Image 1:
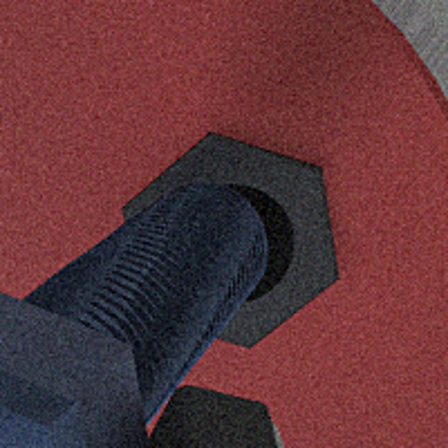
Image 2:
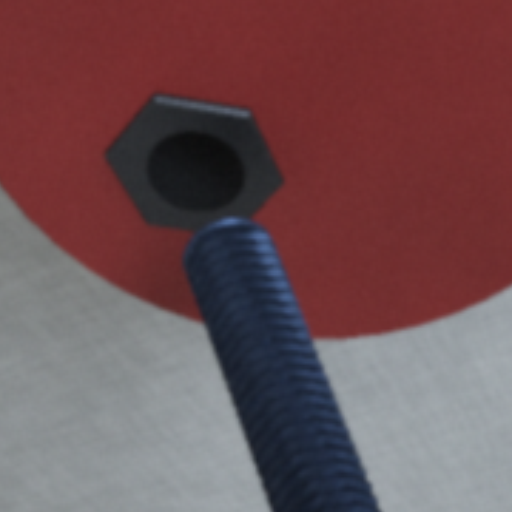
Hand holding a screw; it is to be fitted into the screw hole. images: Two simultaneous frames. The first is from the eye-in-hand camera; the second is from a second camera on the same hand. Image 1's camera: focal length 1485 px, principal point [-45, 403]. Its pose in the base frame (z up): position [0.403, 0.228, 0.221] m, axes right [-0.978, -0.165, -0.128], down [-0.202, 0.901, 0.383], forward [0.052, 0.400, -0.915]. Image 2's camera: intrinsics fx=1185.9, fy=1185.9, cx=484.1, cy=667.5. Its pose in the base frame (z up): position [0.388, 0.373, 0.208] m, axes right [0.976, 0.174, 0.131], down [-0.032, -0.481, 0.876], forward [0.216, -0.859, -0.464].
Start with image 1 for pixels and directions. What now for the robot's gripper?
Swing the screw's tail end 12° right and 7° to the far side, pivoting on its leading end. Shift the screw 2 mm right and 4 mm to the far side. Then slide it straight in.
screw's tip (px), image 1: [204, 245]
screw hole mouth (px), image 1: [230, 245]
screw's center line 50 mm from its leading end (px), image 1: [36, 410]
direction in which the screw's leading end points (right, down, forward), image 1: [0.35, -0.29, 0.89]
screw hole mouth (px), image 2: [196, 173]
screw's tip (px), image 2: [227, 251]
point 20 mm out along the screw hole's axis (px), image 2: [199, 287]
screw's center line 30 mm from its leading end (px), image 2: [299, 440]
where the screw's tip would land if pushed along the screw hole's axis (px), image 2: [225, 191]
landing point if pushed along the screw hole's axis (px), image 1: [201, 213]
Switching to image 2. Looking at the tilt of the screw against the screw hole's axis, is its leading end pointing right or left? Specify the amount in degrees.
left, 14°
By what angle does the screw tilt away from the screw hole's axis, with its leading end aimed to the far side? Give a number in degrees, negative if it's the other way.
-2
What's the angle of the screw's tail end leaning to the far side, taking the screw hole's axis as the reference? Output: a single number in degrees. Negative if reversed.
2
